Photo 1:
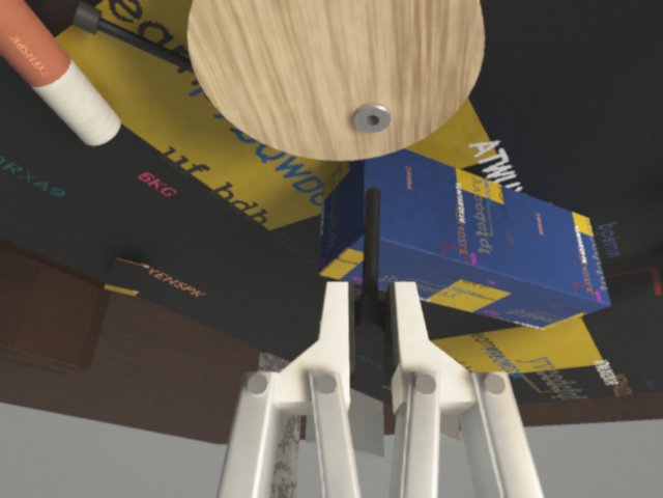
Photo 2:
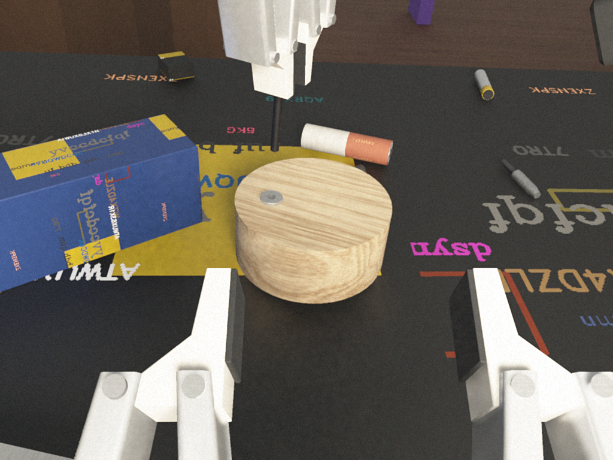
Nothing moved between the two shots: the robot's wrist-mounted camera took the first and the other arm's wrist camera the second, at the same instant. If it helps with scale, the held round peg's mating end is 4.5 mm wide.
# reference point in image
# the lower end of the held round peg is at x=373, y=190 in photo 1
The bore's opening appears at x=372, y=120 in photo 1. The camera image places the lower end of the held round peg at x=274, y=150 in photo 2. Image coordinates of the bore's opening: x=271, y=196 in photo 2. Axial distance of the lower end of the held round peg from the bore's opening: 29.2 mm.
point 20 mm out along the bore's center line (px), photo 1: x=372, y=168
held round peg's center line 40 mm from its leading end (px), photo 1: x=368, y=312
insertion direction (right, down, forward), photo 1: [0.03, -0.87, 0.48]
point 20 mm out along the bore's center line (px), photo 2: x=272, y=165
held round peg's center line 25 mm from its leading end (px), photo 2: x=277, y=105
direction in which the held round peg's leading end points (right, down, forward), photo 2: [-0.10, 0.79, 0.61]
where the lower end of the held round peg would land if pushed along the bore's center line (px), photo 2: x=273, y=197
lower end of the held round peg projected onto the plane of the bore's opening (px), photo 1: x=372, y=118
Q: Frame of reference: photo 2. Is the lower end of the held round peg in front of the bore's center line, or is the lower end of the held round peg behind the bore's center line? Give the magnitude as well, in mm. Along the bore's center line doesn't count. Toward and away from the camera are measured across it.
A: in front, 1 mm
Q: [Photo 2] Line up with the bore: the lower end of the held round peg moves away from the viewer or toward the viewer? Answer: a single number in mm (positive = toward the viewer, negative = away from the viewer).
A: -1
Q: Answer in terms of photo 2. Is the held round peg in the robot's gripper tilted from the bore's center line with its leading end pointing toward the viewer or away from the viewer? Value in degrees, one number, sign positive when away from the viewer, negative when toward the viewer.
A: -1
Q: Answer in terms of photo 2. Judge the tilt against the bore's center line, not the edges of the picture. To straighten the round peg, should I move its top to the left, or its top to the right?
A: Top to the left
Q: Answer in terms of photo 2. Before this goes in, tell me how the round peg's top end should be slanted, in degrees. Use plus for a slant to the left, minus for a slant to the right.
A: +2°
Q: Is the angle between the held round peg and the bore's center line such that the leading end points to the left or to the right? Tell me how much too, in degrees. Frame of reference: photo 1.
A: right, 2°
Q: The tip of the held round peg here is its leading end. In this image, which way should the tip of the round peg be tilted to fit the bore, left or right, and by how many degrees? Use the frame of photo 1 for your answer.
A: Left, 2 degrees
